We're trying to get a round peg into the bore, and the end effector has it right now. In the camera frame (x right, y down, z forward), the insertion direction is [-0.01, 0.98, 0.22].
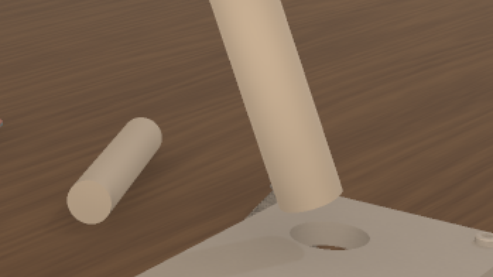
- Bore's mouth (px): [329, 235]
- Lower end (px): [310, 198]
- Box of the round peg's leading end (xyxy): [279, 184, 342, 212]
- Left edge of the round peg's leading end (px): [279, 206]
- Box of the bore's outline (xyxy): [290, 221, 369, 250]
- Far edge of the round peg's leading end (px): [311, 186]
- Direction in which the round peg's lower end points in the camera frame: [0.33, 0.93, 0.17]
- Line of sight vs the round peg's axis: 70.4°
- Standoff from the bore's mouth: 7.8 mm
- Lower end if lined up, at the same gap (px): [331, 195]
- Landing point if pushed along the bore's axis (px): [308, 238]

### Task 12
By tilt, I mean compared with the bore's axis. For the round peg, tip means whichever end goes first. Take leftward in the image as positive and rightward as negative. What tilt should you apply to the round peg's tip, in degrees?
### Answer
20.0°

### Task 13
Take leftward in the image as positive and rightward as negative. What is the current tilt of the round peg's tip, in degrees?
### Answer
-20.0°

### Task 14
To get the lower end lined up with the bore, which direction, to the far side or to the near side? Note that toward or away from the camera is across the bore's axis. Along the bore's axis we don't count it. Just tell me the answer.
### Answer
Far side

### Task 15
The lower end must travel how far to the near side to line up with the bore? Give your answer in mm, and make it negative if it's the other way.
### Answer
-2.5

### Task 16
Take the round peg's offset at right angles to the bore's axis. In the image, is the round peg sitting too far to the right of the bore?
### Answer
No
